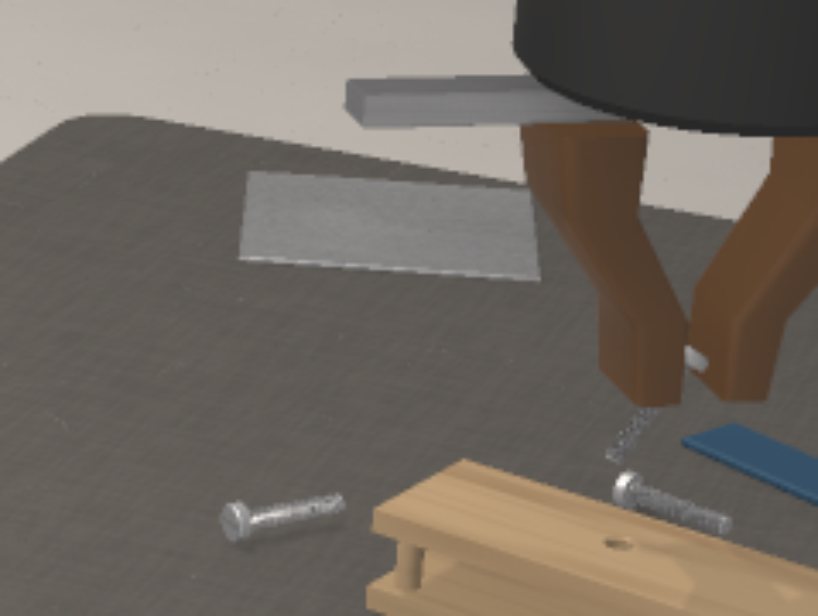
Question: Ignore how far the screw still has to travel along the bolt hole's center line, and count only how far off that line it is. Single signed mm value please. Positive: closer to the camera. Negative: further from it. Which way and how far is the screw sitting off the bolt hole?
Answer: -6.7
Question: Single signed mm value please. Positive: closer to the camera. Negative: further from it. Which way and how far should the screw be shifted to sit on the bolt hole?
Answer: 6.7
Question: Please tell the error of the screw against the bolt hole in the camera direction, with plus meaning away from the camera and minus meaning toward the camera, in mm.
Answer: +6.7 mm
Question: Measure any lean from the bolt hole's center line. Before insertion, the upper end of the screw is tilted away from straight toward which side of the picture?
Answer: Right
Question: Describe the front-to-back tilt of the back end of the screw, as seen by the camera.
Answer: Leaning away from the camera
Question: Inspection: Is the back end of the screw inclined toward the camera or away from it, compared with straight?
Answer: The back end is inclined 19° away from the camera.
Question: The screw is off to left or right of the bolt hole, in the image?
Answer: Left
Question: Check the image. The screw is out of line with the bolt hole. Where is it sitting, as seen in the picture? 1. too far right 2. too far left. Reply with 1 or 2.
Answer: 2
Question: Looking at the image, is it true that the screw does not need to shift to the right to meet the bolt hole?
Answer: No
